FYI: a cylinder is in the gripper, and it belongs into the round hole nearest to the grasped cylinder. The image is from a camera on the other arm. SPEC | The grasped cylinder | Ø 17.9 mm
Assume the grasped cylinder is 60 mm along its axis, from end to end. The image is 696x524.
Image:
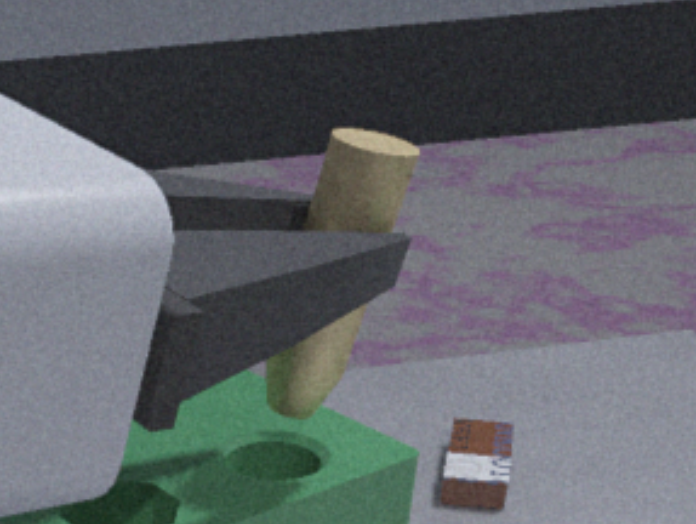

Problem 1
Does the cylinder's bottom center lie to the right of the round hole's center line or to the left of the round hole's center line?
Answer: right
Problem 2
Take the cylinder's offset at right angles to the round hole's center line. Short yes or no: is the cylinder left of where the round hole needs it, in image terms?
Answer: No
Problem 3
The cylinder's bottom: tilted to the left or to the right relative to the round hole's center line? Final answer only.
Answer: left
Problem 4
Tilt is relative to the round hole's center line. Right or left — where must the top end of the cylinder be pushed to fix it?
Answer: It must be pushed to the left.
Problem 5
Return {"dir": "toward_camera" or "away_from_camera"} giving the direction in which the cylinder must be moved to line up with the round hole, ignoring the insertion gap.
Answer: {"dir": "toward_camera"}
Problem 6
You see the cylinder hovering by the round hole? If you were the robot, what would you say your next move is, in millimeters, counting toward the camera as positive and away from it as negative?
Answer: +3.1 mm
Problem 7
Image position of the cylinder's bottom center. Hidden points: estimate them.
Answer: [290, 408]
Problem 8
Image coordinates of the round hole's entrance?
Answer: [273, 454]
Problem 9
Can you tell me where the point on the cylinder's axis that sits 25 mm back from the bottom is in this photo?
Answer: [323, 306]
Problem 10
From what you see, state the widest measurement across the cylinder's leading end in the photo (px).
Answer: 47 px
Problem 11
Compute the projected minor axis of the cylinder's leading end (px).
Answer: 18 px
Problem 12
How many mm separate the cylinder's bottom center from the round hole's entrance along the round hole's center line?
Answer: 10.4 mm
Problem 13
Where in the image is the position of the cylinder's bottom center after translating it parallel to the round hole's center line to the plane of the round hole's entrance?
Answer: [287, 448]
